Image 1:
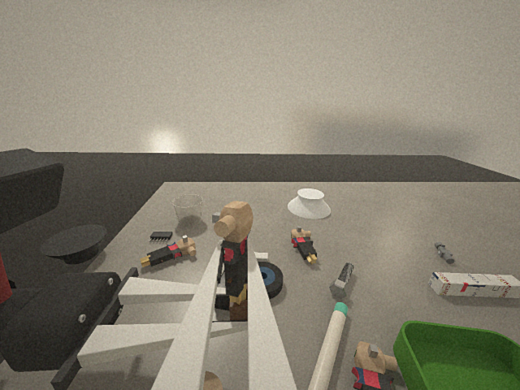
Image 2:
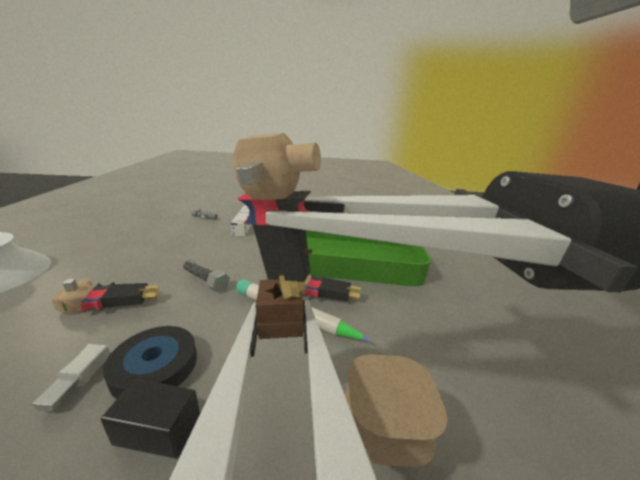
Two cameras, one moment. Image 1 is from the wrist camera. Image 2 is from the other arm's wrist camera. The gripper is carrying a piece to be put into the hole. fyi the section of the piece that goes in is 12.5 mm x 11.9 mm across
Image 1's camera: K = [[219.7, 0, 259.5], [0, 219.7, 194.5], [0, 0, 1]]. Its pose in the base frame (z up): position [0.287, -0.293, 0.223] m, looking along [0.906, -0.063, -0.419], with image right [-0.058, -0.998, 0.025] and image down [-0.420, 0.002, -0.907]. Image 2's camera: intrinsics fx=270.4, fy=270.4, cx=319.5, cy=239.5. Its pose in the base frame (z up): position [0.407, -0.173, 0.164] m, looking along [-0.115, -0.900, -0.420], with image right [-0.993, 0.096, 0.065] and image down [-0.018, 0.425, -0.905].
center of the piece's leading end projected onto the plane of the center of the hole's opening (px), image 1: (237, 301)
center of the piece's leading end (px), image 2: (292, 291)
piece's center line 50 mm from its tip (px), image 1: (236, 238)

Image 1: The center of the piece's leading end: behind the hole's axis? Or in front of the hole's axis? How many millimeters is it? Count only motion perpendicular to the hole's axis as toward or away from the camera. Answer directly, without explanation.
in front, 6.5 mm
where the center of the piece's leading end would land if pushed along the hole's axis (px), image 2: (292, 295)

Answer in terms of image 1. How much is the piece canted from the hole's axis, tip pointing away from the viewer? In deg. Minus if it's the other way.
-8

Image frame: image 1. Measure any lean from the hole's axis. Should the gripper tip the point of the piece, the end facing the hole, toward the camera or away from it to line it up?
Away from it
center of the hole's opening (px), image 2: (279, 290)
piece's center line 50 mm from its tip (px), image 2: (273, 196)
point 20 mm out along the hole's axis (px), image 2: (278, 257)
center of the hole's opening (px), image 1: (244, 294)

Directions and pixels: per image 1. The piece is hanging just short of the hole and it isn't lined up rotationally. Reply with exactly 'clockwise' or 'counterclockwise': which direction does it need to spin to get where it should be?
counterclockwise

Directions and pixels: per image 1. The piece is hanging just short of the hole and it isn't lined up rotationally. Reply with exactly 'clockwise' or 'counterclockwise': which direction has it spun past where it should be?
clockwise
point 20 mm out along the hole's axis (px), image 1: (244, 274)
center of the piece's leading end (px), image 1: (237, 299)
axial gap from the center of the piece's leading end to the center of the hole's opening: 2.5 mm

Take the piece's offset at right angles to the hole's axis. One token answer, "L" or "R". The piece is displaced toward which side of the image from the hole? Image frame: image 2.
R

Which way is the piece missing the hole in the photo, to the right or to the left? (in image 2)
It's missing it to the right.

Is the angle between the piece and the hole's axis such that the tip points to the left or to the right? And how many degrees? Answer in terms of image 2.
right, 8 degrees

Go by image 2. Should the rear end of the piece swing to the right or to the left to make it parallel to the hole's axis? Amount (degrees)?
right, 8 degrees
